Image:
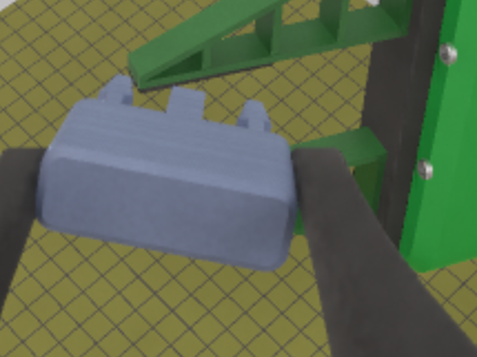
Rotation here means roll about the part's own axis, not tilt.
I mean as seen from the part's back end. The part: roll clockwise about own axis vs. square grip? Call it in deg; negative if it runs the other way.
+11
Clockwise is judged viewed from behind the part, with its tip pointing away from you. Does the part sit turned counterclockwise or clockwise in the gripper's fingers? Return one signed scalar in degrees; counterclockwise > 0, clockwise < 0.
-11
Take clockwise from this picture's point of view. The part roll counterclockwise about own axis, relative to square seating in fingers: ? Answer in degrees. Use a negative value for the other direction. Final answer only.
-11
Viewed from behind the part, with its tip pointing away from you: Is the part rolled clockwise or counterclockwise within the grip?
Clockwise
